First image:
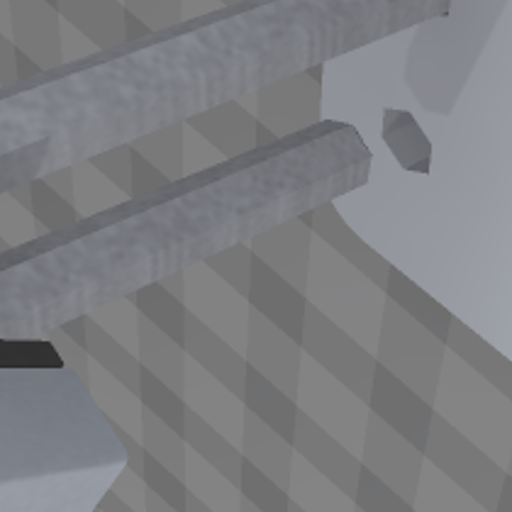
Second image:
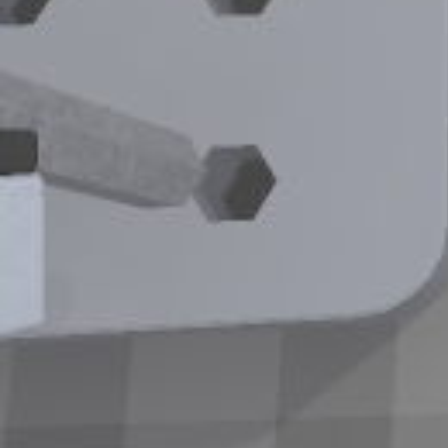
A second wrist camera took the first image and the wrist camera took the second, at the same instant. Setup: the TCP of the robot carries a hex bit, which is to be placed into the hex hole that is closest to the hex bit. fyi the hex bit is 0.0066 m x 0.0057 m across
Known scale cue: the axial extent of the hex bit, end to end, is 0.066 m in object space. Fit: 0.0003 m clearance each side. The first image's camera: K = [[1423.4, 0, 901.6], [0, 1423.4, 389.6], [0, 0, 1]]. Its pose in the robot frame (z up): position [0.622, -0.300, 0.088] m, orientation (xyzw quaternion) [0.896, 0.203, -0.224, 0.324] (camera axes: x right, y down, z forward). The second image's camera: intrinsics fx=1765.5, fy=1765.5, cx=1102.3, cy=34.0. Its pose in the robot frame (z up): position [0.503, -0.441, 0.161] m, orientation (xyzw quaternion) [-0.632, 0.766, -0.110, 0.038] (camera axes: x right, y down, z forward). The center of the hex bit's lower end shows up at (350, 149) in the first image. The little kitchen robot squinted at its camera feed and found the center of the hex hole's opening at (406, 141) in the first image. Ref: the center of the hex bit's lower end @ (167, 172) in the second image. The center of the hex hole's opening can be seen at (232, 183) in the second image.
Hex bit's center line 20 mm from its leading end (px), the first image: (154, 235)
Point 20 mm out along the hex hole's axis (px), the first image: (226, 227)
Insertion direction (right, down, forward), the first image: [0.53, -0.49, 0.69]
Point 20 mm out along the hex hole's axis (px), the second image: (122, 146)
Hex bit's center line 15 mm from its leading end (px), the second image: (68, 142)
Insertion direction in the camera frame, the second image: [-0.08, 0.22, 0.97]
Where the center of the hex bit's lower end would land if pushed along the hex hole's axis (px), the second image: (203, 184)
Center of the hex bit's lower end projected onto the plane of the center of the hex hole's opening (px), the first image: (408, 122)

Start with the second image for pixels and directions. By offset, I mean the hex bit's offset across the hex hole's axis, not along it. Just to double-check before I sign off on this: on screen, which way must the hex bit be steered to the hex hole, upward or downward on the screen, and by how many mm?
Upward, 0.8 mm

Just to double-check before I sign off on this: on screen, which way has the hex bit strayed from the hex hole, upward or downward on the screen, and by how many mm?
Downward, 0.8 mm

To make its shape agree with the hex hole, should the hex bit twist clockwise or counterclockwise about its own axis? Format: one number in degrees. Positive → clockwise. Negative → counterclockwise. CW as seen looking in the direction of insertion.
-2.7

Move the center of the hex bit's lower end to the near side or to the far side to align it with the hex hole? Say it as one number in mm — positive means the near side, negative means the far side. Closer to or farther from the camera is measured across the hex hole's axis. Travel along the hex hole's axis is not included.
+2.2

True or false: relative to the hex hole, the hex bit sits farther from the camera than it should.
True

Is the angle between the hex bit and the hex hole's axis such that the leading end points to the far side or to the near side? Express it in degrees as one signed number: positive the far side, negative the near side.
-2.1
